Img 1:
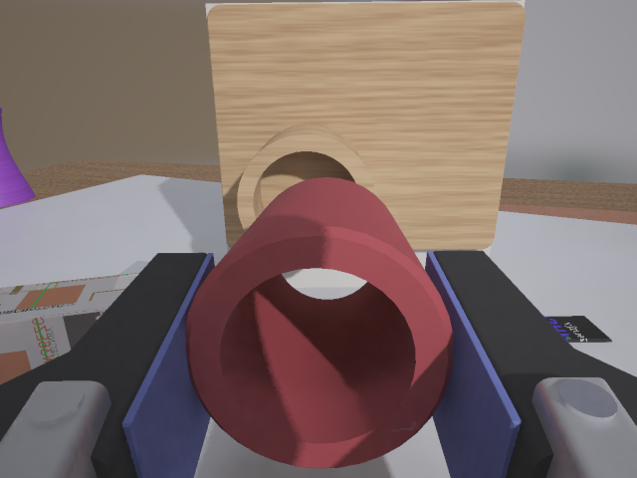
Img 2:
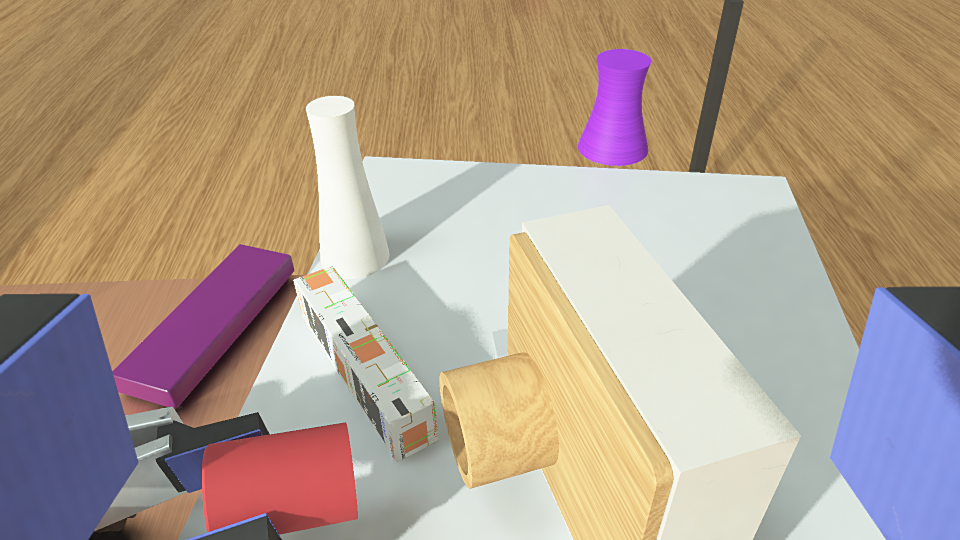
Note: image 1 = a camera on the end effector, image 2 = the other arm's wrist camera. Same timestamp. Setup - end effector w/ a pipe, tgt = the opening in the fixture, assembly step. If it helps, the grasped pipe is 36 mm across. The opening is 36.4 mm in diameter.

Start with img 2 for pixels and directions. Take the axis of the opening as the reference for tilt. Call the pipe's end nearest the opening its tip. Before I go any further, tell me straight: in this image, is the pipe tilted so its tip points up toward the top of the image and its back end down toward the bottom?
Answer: No

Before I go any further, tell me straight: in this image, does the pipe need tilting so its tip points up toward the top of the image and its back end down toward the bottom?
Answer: Yes

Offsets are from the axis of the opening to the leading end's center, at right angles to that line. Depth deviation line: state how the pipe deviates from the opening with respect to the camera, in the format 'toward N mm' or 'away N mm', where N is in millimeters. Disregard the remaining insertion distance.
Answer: toward 4 mm

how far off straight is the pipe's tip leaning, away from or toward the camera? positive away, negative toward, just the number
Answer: +3°

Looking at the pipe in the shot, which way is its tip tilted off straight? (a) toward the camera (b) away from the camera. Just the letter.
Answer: b

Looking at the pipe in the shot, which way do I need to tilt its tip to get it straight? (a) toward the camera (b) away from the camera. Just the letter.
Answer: a

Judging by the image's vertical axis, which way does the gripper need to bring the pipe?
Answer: Up

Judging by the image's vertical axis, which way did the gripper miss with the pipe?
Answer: Down
